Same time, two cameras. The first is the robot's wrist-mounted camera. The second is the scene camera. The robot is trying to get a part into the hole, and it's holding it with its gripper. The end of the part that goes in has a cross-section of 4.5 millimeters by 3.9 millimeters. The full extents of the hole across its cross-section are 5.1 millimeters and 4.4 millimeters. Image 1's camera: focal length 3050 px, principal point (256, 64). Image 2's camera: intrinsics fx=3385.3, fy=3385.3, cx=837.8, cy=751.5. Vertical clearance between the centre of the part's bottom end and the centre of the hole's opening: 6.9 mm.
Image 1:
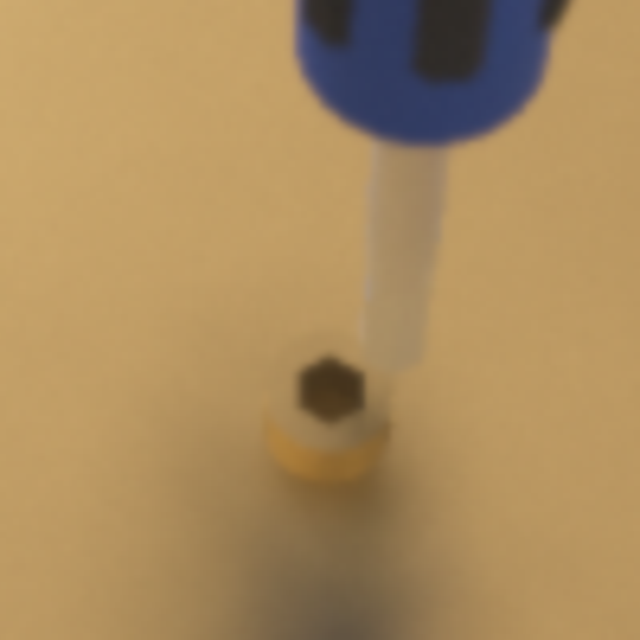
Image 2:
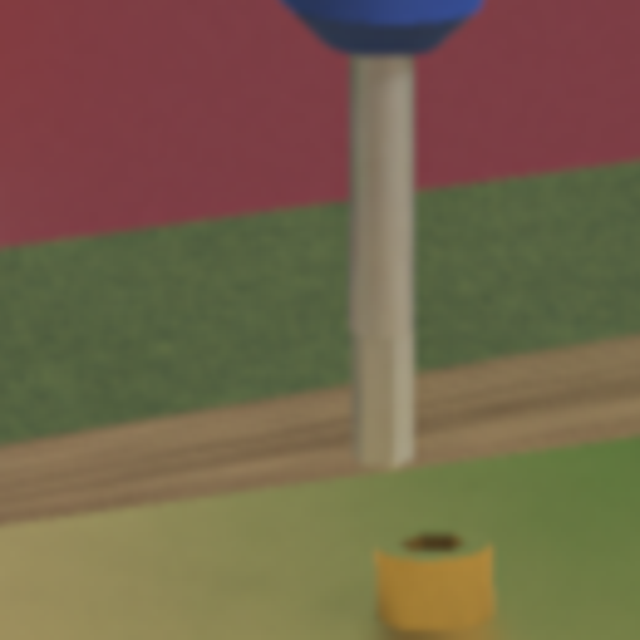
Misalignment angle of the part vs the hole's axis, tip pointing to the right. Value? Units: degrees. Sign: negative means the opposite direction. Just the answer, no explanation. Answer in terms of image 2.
-2
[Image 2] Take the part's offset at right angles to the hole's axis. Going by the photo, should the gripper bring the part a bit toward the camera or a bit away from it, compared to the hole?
A bit away from the camera, 1.4 mm.
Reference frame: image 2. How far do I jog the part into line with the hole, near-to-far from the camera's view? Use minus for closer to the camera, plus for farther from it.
+1.4 mm
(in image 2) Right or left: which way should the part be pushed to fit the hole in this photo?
It should be pushed to the right.
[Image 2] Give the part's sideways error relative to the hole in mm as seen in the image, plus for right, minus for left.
-3.4 mm
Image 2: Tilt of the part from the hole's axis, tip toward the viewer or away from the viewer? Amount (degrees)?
away, 5°
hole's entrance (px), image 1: (330, 389)
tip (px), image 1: (392, 347)
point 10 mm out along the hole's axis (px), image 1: (335, 327)
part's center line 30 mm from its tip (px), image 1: (418, 78)
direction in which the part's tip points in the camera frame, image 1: [-0.01, 0.57, 0.82]
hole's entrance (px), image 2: (433, 543)
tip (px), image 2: (382, 460)
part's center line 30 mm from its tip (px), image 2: (381, 51)
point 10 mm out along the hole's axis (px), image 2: (428, 411)
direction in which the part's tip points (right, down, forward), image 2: [-0.05, 0.90, 0.42]
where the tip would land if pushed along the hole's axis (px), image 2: (386, 550)
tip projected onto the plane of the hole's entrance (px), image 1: (386, 389)
